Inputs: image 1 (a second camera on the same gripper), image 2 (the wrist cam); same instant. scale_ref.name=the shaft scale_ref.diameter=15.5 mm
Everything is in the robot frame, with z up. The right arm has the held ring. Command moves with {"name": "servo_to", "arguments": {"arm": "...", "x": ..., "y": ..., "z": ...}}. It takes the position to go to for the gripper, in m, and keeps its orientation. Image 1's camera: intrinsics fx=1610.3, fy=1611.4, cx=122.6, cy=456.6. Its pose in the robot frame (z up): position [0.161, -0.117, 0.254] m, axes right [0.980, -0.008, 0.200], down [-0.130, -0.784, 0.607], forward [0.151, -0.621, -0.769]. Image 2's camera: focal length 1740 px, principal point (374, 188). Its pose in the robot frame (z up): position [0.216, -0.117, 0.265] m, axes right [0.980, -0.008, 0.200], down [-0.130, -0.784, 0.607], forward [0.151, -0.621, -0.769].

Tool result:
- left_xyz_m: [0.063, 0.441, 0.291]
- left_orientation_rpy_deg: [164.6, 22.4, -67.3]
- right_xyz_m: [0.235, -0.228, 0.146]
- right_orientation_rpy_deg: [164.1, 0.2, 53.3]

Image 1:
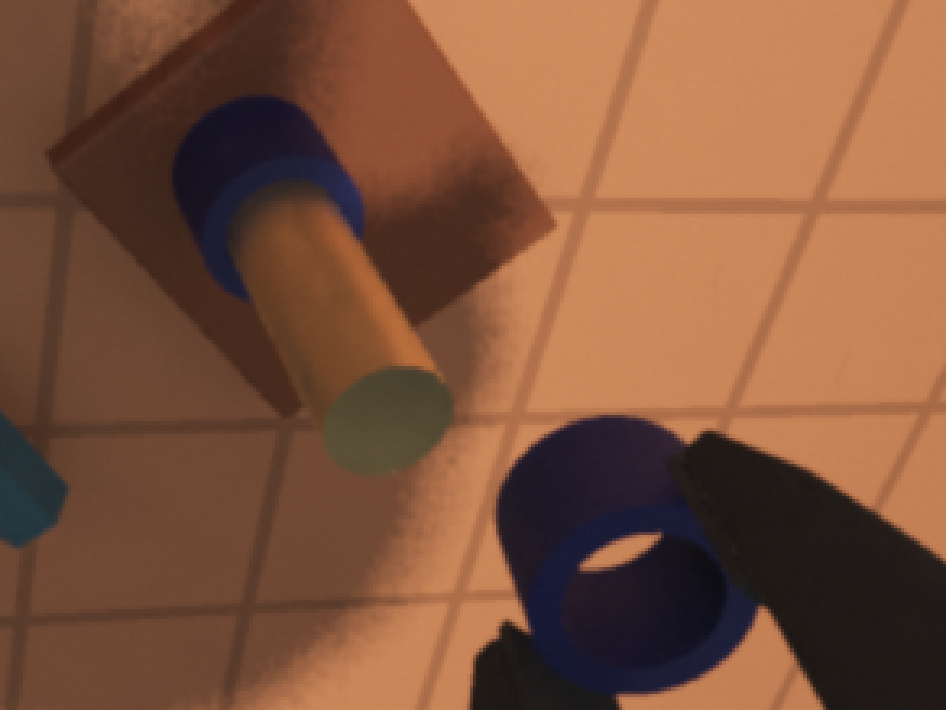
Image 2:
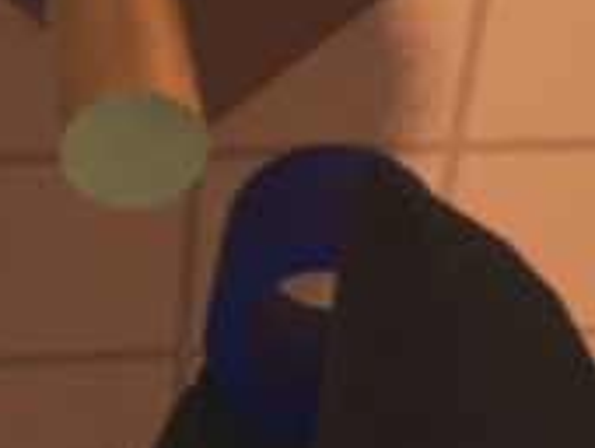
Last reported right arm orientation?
[164.1, 0.2, 53.3]

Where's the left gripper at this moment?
[0.063, 0.441, 0.291]
